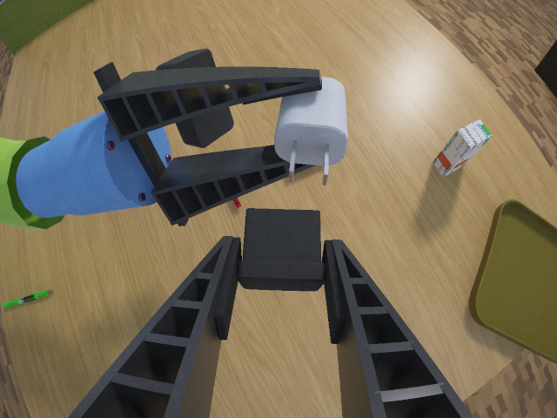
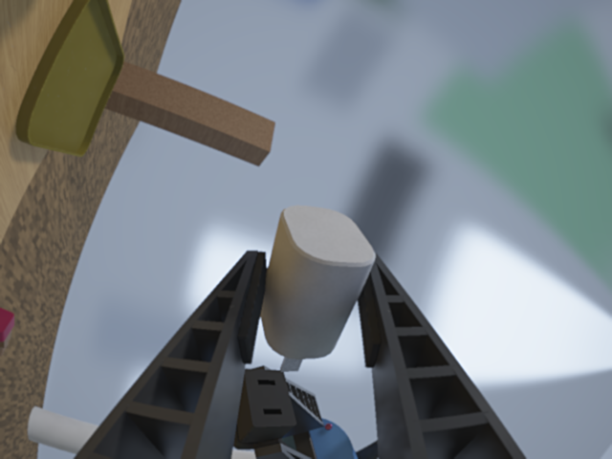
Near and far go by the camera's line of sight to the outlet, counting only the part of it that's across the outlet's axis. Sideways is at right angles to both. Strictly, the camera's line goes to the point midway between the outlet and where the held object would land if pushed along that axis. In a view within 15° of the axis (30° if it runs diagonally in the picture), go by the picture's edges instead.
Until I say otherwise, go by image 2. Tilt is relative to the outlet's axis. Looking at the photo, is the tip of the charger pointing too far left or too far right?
It's pointing too far right.

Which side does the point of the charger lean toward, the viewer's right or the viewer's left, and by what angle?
The viewer's right, 9.8°

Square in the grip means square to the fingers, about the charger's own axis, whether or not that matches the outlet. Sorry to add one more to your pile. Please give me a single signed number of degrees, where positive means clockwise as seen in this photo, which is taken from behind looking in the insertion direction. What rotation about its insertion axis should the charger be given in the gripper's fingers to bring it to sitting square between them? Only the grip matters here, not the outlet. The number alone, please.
16.4

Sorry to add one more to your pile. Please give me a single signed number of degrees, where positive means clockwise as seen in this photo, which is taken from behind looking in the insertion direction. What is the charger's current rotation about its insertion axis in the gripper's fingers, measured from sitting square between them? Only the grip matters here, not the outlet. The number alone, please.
-16.4

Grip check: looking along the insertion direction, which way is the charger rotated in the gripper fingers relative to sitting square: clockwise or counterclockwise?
Counterclockwise

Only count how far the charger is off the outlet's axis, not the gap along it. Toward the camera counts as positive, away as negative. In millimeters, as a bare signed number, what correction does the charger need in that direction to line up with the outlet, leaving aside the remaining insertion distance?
8
